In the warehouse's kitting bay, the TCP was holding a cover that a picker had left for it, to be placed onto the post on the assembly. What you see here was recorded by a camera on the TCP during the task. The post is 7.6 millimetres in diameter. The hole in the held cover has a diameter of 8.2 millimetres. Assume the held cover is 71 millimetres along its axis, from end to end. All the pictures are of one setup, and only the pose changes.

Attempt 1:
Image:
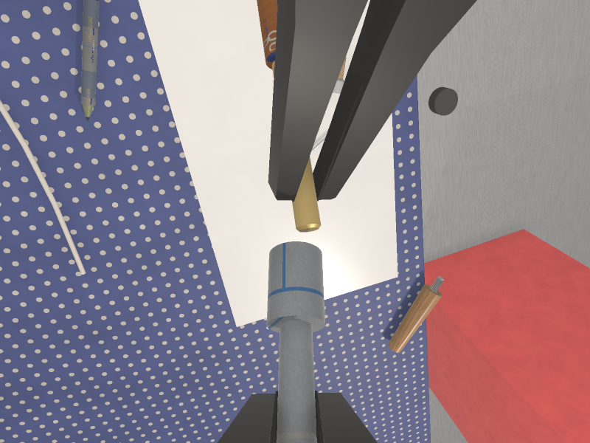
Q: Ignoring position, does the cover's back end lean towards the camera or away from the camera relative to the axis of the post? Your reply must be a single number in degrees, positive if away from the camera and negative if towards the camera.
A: -19.7
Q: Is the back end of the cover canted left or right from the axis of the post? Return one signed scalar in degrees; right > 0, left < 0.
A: -6.7
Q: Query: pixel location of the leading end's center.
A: x=295, y=253
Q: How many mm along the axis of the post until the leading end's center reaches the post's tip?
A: 6.4 mm

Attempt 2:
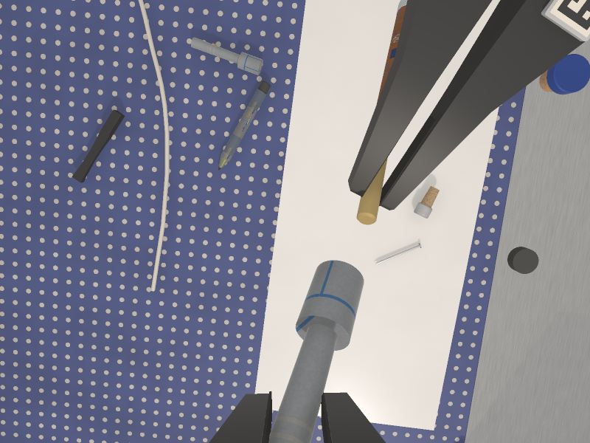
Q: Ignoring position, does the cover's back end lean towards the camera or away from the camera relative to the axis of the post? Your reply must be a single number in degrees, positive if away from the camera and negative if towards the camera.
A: -14.8
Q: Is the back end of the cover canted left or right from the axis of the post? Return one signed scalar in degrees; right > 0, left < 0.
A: -3.1
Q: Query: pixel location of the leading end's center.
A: x=339, y=277
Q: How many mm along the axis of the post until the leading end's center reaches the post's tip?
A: 30.6 mm

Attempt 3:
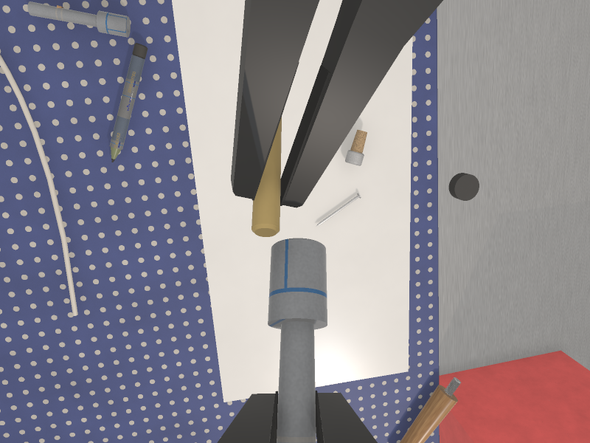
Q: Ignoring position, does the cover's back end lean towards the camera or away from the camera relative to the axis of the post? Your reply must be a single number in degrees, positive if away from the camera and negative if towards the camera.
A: 0.3
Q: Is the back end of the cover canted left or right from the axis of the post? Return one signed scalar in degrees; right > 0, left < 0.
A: -1.0
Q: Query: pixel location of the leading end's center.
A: x=298, y=248
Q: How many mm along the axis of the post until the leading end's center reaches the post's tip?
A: 1.0 mm
